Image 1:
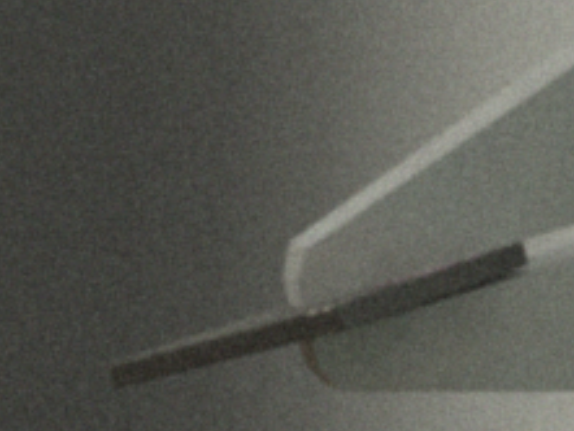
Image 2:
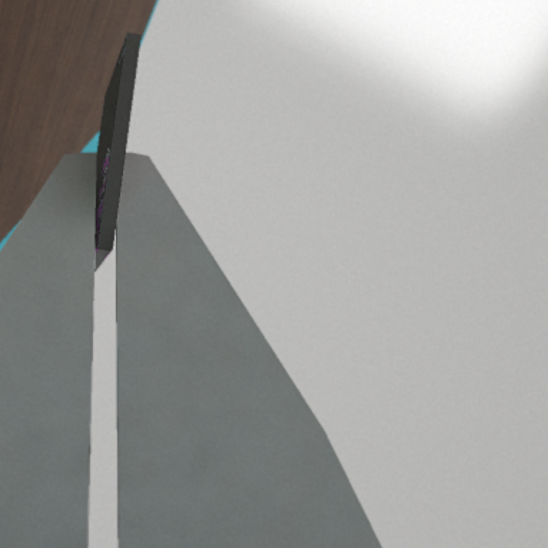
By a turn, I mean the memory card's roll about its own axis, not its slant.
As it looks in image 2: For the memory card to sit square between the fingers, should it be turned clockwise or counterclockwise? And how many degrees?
8° counterclockwise
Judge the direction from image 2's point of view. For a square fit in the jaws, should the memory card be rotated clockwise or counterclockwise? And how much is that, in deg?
8° counterclockwise
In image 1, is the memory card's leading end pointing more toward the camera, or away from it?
toward
